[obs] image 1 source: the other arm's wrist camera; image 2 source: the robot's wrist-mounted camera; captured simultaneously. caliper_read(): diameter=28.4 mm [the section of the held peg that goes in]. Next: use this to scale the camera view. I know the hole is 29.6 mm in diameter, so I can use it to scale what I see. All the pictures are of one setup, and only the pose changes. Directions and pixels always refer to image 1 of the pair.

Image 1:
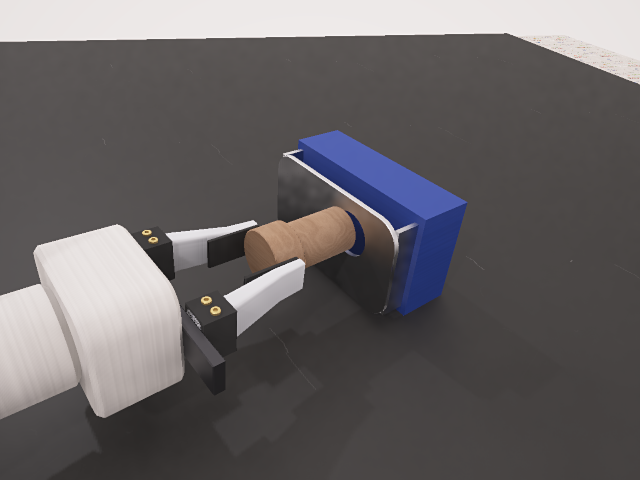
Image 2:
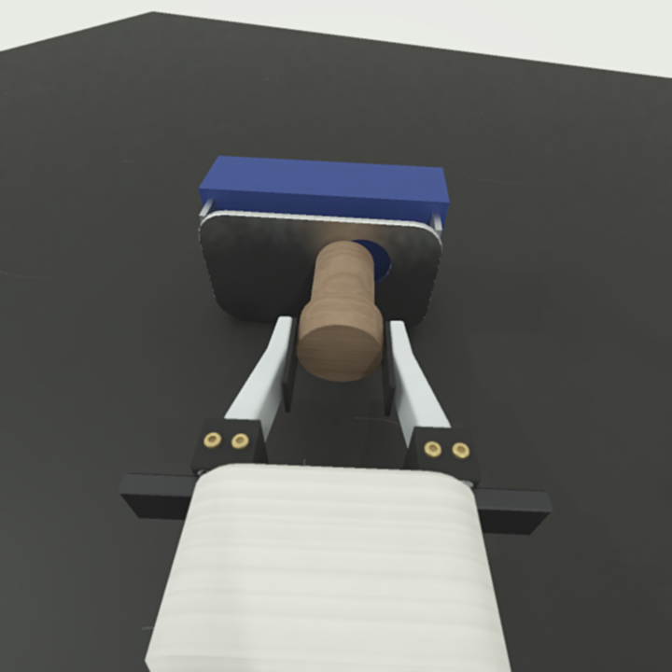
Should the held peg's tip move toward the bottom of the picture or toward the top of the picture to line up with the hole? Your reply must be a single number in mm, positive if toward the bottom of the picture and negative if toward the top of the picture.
+5.0
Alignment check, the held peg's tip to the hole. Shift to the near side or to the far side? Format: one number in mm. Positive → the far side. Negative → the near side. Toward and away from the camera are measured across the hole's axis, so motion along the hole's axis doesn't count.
-6.0
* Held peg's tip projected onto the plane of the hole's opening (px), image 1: (340, 228)

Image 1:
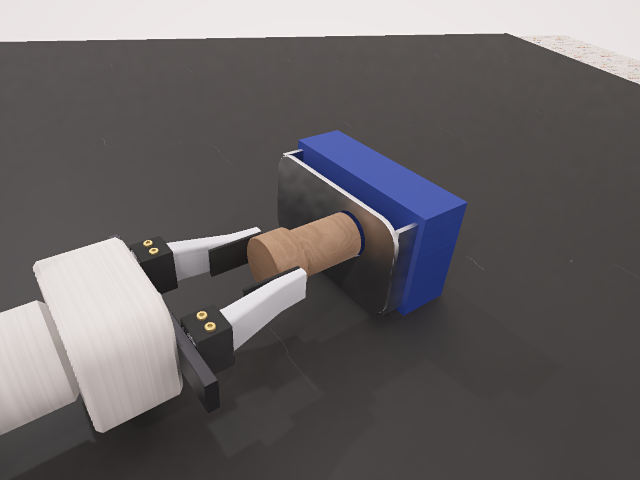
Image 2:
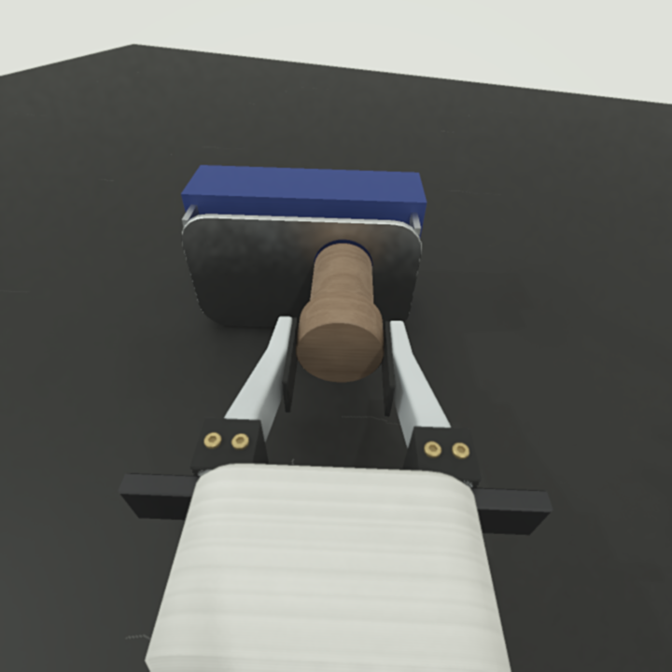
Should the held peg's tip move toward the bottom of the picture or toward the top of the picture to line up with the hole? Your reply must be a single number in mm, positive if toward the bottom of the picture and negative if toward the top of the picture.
0.0
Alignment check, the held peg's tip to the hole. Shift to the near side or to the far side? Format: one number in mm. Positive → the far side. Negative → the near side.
0.0
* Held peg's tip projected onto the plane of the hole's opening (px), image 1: (348, 233)
